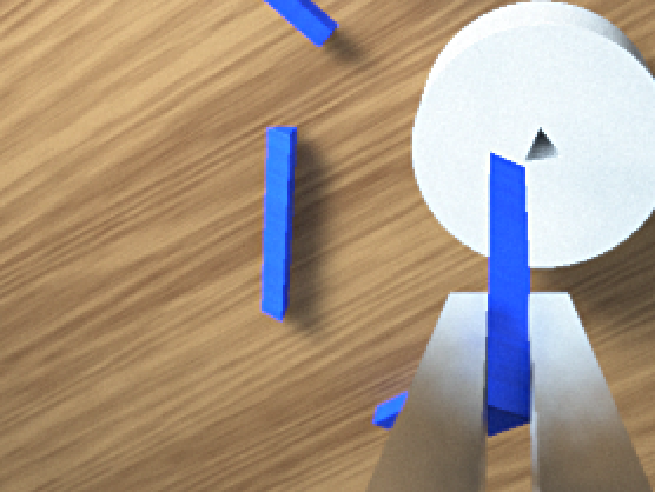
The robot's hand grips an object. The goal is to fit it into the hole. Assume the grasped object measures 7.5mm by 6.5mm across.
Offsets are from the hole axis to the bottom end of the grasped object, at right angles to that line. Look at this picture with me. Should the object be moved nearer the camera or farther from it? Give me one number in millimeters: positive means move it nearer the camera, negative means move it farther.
-12 mm
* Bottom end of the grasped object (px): [501, 166]
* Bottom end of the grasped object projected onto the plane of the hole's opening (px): [504, 101]
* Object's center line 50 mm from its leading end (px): [503, 388]
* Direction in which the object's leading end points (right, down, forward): [-0.01, -0.65, 0.76]
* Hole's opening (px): [542, 148]
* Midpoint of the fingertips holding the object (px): [508, 316]

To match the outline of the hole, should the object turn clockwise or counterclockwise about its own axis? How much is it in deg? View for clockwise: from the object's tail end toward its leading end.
Clockwise, 24 degrees

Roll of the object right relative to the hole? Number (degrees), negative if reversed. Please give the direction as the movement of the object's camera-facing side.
-24

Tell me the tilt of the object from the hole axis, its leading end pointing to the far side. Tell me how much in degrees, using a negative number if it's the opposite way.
-16

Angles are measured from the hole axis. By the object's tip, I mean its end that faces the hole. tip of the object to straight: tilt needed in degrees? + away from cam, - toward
+16°
